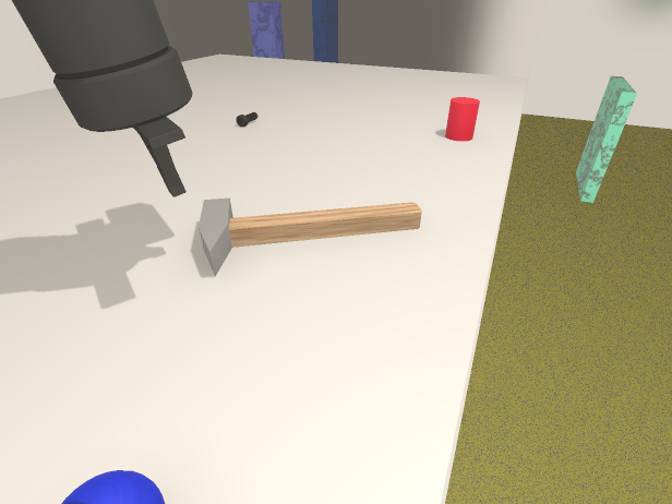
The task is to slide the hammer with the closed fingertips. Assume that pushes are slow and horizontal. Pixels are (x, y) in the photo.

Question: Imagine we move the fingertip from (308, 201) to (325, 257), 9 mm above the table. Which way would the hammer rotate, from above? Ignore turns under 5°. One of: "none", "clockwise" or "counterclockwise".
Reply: clockwise
